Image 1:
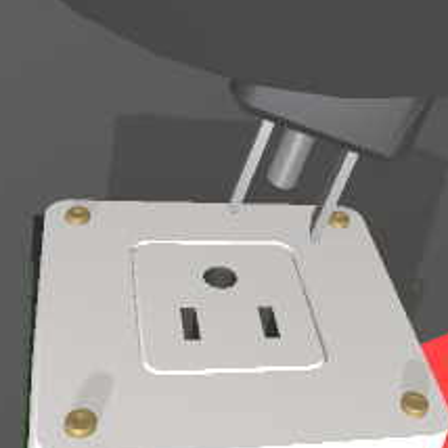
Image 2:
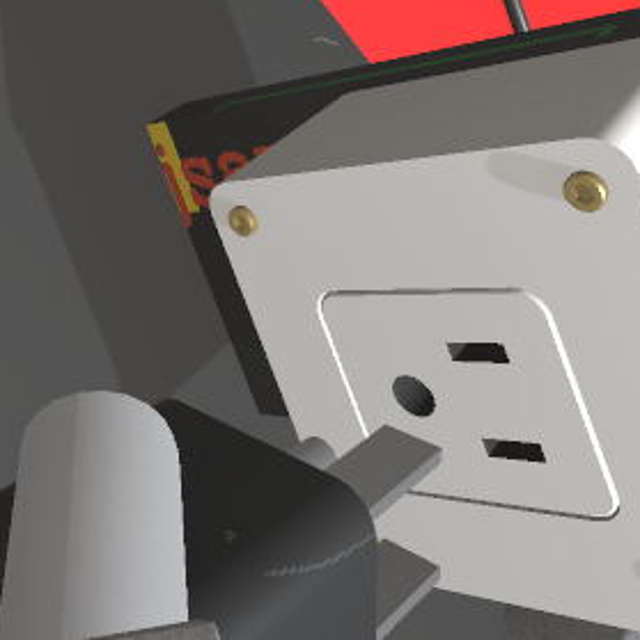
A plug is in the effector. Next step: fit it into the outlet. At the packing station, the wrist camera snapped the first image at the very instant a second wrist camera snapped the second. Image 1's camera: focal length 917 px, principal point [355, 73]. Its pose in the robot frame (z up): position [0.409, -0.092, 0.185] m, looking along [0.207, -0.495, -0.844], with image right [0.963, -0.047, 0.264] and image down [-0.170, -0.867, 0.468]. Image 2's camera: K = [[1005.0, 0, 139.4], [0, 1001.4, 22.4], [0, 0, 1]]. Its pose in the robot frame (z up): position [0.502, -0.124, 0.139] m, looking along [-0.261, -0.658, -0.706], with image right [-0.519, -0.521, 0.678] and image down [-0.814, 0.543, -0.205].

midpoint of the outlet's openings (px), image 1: [225, 300]
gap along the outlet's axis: 21.5 mm

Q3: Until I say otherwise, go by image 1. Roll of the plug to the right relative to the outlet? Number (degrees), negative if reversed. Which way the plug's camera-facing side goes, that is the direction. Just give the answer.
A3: -17

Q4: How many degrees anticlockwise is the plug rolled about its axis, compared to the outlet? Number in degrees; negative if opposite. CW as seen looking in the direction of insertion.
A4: -17
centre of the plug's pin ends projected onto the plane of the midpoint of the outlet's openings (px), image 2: [456, 365]
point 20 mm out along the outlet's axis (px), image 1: [245, 200]

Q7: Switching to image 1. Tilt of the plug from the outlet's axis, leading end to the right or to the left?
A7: left
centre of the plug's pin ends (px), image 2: [369, 478]
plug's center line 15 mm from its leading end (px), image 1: [312, 118]
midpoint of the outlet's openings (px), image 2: [455, 399]
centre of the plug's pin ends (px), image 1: [277, 200]

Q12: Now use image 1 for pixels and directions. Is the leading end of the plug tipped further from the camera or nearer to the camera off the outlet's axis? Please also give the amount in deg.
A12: nearer, 4°

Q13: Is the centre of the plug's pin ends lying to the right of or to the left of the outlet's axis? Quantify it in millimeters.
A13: right, 4.8 mm
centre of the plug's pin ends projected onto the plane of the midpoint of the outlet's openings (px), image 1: [253, 307]
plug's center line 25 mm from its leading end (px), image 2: [210, 606]

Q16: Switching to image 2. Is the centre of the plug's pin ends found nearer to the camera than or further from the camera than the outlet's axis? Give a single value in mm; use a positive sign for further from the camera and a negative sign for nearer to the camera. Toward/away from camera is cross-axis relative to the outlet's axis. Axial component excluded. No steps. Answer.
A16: -4.3

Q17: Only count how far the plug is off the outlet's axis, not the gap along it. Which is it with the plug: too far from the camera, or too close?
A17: Too close to the camera, 4.3 mm.

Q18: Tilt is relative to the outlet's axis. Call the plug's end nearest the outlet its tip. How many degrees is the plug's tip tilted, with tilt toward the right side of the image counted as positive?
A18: 9°

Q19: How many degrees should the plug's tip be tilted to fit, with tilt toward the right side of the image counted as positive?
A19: -9°
